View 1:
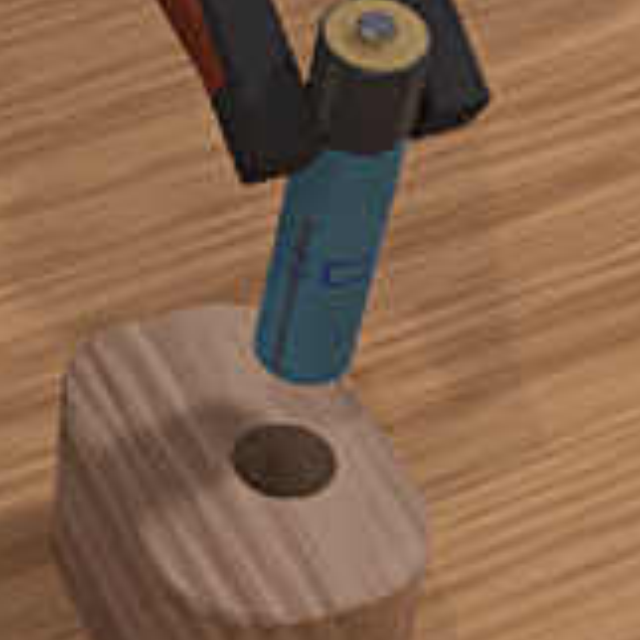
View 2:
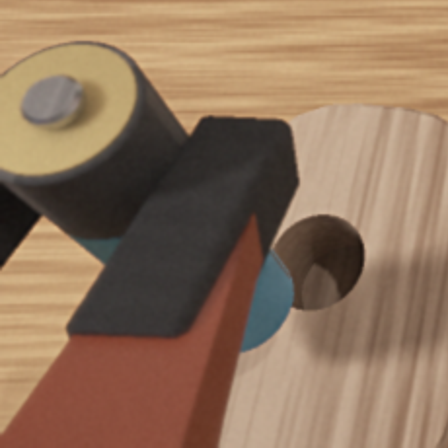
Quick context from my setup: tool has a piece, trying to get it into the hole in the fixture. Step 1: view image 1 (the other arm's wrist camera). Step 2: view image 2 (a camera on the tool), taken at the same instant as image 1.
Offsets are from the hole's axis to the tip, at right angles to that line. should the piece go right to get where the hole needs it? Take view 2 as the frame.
yes

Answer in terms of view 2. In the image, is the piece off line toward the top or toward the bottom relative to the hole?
Toward the bottom

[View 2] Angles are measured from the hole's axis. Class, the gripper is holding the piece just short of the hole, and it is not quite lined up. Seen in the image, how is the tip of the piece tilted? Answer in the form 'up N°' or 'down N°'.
down 6°
